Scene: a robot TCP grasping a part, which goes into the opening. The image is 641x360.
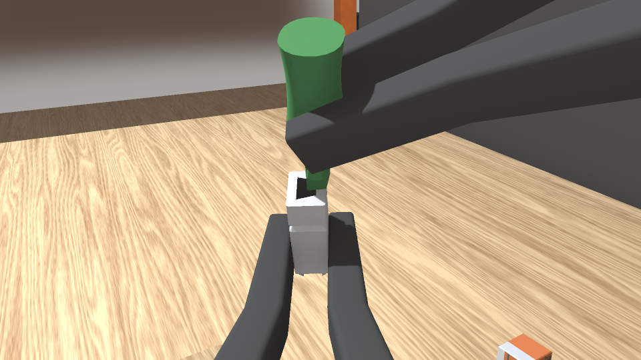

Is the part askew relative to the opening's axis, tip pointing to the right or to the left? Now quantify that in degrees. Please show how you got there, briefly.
Tip at (319, 180)
30 mm back along its center line: (312, 63)
If it were straight, that would be at (310, 55)
The difference has a component of 1.8 px to the right
At about 5.69 px/mm, that's 1.8 / 5.69 = 0.3 mm
Its rear end leans asin(0.3 / 30) = 1° that way, so its tip points to the left
=> 1 degree left
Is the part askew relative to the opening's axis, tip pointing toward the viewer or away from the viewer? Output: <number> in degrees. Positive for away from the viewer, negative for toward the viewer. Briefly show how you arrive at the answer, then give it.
If it were straight, the part would be seen about 48° from end-on
It's seen about 43° from end-on
Its rear end leans 48 - 43 = 5° toward the viewer, so its tip points away from the viewer
=> 5
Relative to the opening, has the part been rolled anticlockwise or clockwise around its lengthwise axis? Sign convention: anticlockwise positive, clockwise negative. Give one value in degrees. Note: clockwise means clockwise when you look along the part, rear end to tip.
-10
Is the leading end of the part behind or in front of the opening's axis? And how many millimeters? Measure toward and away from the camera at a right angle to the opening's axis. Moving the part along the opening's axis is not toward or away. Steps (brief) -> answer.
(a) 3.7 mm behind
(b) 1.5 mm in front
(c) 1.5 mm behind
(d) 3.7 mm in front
Tip at (319, 180), opening at (306, 187)
Gap along the axis ≈ 0.4 mm
Pushed straight in, it lands at (319, 181)
Its miss has a component of 4.8 px away from the viewer
Scale that way ≈ 3.14 px/mm
Offset = 4.8 / 3.14 = 1.5 mm
=> c
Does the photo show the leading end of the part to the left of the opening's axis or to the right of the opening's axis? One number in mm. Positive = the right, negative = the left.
2.9
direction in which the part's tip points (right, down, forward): [0.03, 0.69, 0.73]
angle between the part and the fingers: 63 degrees
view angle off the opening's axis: 47 degrees
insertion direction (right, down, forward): [0.05, 0.75, 0.66]
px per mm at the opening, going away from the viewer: 3.2
